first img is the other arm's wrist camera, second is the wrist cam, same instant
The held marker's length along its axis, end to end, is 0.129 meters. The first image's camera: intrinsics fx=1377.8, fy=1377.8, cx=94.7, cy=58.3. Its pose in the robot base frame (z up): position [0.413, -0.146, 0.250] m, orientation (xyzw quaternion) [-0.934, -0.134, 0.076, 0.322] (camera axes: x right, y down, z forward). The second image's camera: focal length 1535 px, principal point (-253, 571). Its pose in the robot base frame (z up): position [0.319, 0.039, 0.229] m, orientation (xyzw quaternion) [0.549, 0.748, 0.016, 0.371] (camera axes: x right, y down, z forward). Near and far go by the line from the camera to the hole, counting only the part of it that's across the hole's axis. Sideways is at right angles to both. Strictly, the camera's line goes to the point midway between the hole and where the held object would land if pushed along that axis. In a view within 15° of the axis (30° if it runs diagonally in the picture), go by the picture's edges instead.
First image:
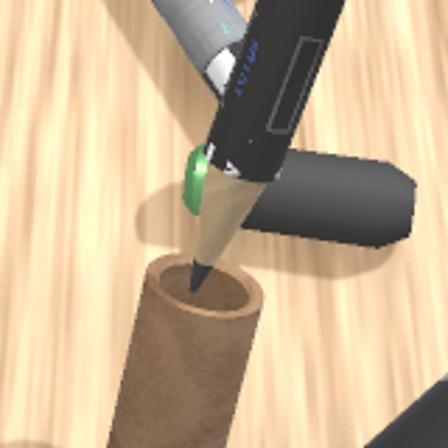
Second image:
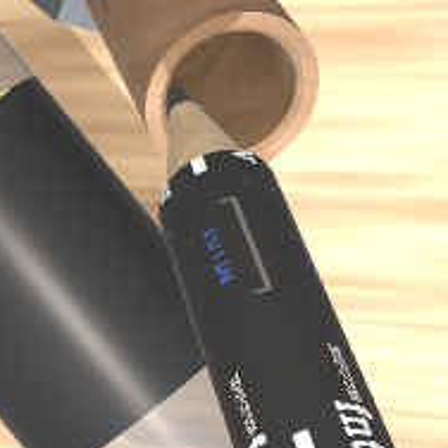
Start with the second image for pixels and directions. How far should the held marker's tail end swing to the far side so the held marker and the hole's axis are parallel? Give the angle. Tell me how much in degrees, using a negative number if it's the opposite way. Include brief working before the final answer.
If it were straight, the held marker would be seen about 26° from end-on
It's seen about 31° from end-on
Its tail end leans 31 - 26 = 5° to the far side, so its leading end points to the near side
Answer: -5
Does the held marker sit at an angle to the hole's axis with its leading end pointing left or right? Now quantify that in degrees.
Right, 4 deg
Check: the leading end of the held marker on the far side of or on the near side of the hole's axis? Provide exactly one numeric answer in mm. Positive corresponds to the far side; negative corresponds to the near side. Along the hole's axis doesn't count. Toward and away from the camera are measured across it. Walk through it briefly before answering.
The second image: leading end at (174, 90), hole at (231, 97)
The first image: leading end at (192, 290), hole at (204, 284)
Let g be the gap along the axis, d the offset away from the second image's camera, and s the offset to the right in the second image
s ≈ -5.9 mm
In the second image it looks -5.2 mm out along the axis: 0.46 g + 0.89 d + 0.02 s = -5.2
In the first image it looks -1.8 mm out along the axis: 0.88 g + 0.3 d + 0.38 s = -1.8
Solving: g = 3.0 mm, d = -7.2 mm
Answer: -7.2
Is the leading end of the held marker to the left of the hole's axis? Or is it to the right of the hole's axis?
Left
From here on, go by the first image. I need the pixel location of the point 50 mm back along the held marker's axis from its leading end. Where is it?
(278, 60)
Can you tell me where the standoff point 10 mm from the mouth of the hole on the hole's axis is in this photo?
(215, 240)
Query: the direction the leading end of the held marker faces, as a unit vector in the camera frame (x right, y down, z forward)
[-0.28, 0.89, 0.36]
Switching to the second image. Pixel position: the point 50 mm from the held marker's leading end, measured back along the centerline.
(255, 300)
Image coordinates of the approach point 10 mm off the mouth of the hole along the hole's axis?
(249, 125)
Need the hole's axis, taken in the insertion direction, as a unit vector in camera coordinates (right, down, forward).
[0.00, -0.63, 0.78]
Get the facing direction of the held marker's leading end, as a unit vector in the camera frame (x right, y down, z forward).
[0.01, -0.71, 0.70]
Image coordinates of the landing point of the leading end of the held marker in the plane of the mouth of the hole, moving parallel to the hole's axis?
(170, 82)
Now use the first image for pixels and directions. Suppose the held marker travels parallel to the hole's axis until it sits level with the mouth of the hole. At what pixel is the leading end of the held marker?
(189, 303)
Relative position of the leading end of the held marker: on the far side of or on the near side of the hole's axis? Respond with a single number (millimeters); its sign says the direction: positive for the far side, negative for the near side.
-9.1
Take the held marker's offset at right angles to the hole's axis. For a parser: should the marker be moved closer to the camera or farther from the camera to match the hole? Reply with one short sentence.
It should be moved farther from the camera.
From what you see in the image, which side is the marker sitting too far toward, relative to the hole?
The left
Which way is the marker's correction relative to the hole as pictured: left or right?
Right
